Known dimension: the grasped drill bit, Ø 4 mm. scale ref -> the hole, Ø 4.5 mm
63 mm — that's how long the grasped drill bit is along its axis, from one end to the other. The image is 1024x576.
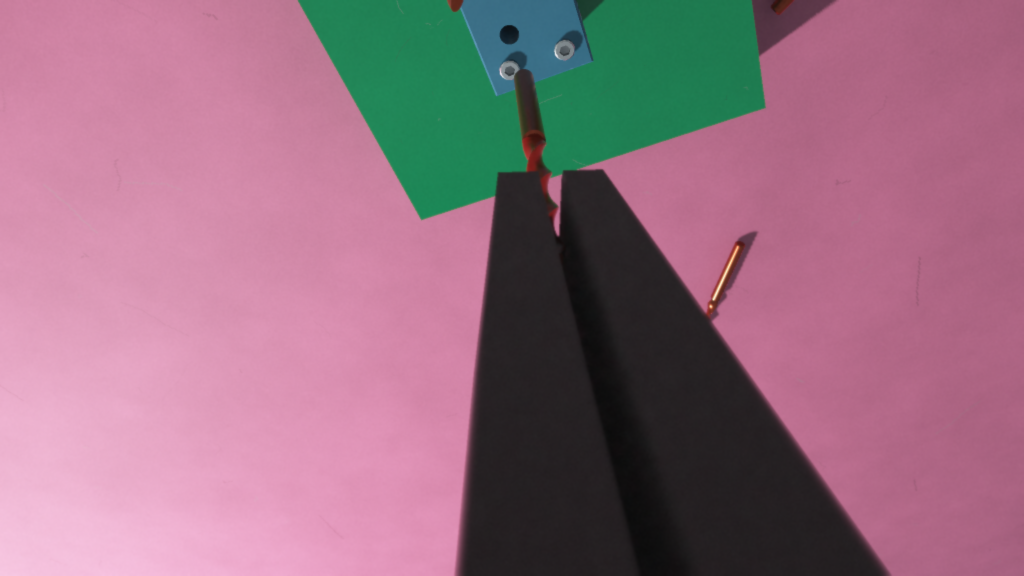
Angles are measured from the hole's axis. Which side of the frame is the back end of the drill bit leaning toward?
Right

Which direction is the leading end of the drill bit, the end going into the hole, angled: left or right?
left

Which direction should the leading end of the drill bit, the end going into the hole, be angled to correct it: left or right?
right

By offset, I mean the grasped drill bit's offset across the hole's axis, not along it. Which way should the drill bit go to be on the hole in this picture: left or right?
left

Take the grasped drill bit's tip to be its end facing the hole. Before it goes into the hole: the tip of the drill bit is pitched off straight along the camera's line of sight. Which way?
Away from the lens

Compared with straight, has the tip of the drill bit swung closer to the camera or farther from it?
farther

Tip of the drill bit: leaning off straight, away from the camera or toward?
Away
